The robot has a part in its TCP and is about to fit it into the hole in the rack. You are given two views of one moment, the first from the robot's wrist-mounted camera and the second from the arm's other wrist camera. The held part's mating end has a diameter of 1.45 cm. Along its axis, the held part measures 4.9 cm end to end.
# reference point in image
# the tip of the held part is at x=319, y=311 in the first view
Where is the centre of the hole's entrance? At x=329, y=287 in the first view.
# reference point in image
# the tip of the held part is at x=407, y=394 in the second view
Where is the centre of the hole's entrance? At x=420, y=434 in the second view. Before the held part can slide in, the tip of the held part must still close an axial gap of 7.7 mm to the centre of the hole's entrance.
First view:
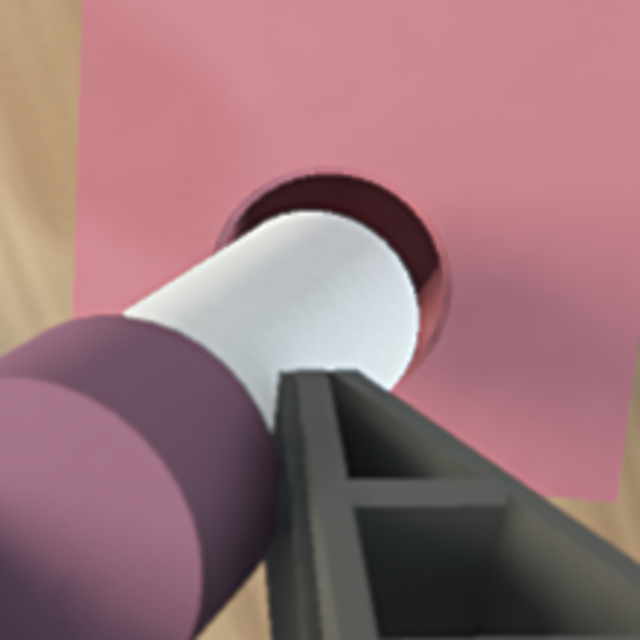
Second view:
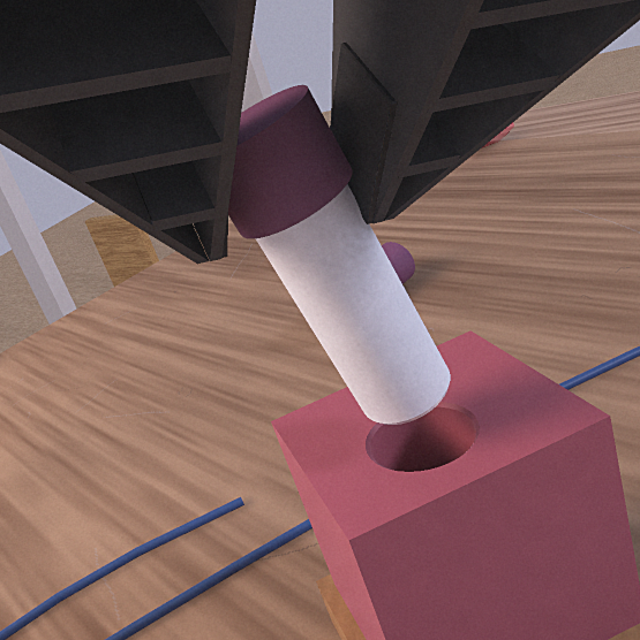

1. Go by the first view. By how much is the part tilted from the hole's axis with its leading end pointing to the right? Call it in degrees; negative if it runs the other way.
11

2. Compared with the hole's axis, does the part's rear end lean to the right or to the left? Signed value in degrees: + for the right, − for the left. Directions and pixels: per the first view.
-11

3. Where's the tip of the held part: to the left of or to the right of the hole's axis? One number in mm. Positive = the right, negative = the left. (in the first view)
-0.1
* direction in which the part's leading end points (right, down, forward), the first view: [0.32, -0.30, 0.90]
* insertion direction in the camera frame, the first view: [0.12, -0.34, 0.93]
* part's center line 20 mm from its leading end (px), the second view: x=349, y=295
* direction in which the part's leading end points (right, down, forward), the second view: [0.52, 0.76, 0.39]
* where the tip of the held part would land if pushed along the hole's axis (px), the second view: x=419, y=434
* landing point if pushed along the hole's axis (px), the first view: x=328, y=284

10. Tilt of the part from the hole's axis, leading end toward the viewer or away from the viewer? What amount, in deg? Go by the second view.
4° away
